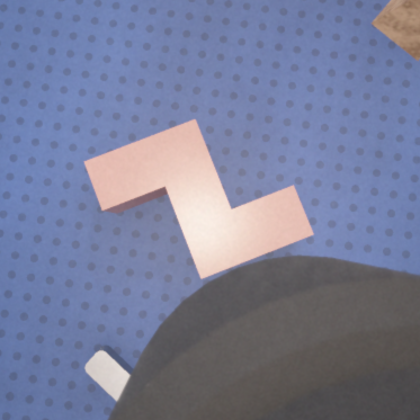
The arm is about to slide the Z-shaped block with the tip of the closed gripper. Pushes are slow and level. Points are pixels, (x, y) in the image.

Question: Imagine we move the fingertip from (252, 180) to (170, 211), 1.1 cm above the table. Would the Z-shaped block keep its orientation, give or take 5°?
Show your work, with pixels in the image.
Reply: In the image, it goes mostly left.
The center of mass is at (198, 200).
The push's line passes through the center of mass.
Pushing left, through the center of mass, slides it with almost no turn.
Answer: Yes.
